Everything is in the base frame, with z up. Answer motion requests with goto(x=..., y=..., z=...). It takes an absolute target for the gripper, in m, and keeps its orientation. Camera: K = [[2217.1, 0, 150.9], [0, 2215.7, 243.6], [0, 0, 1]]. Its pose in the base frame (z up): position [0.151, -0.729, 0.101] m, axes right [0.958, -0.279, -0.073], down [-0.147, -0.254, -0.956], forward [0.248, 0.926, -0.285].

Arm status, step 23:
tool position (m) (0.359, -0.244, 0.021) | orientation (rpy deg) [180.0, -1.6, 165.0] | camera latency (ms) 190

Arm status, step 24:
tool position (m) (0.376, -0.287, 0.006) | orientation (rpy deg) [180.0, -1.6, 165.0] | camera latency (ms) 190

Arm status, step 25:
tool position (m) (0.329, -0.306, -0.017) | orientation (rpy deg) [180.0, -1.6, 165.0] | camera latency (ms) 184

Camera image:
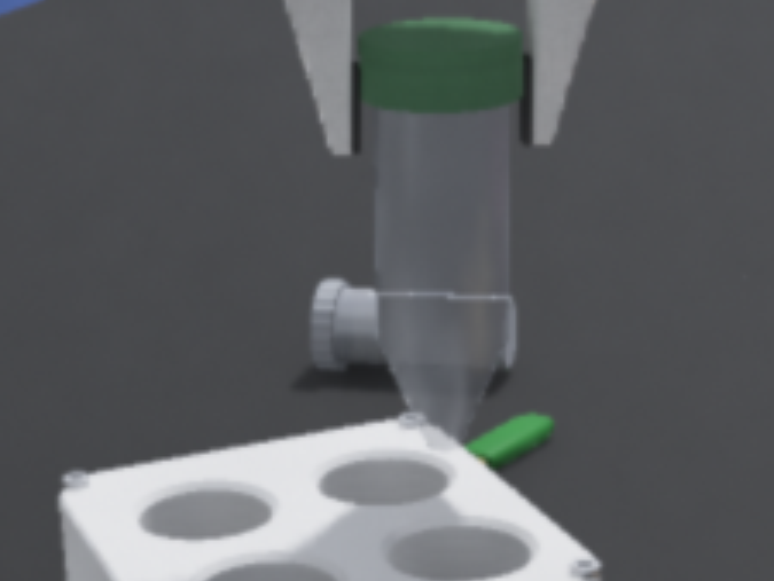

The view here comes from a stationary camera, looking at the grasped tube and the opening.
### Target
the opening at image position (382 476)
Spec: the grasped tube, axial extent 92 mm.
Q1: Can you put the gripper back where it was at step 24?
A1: goto(x=0.376, y=-0.287, z=0.006)
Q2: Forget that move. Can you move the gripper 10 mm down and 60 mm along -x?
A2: goto(x=0.269, y=-0.306, z=-0.027)
